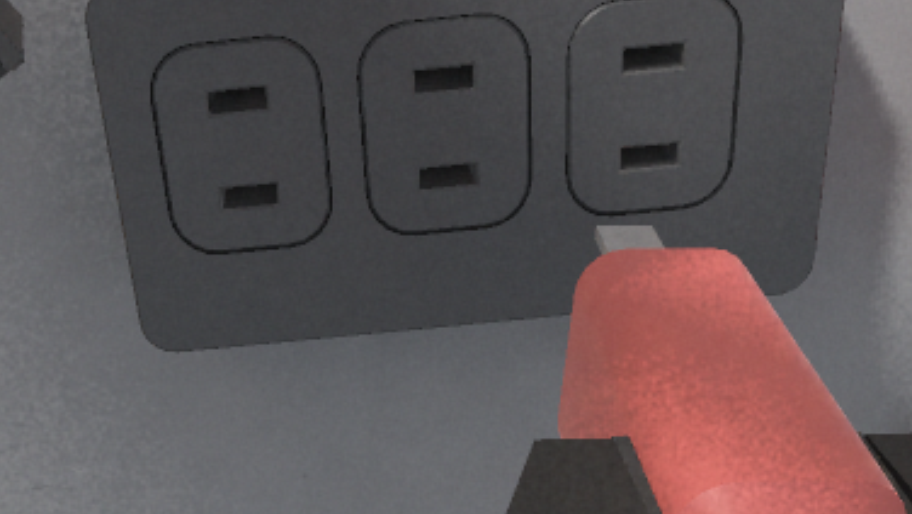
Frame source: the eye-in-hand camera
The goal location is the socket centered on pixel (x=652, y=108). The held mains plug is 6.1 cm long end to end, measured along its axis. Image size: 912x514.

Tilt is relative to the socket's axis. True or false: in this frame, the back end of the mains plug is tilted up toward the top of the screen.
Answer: False

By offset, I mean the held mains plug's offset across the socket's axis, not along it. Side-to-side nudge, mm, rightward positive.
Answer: 9.6 mm

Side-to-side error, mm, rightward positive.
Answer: -9.6 mm

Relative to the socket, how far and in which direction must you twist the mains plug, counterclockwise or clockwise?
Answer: Twist it 5.2° counterclockwise.

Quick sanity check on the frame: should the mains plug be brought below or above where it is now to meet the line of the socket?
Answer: Above

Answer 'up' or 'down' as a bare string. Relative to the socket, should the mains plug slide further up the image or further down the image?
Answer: up

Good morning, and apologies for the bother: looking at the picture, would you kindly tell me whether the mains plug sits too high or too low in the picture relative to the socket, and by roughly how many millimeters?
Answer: Too low, by 13.5 mm
